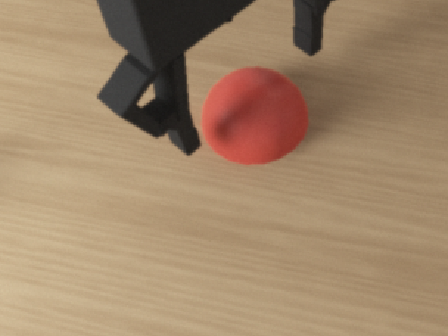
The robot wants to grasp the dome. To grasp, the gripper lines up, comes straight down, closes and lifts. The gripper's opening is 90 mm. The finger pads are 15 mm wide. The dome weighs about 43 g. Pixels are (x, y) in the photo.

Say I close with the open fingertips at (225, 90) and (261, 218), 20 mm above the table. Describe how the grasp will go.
A finger hits the dome on the way in.
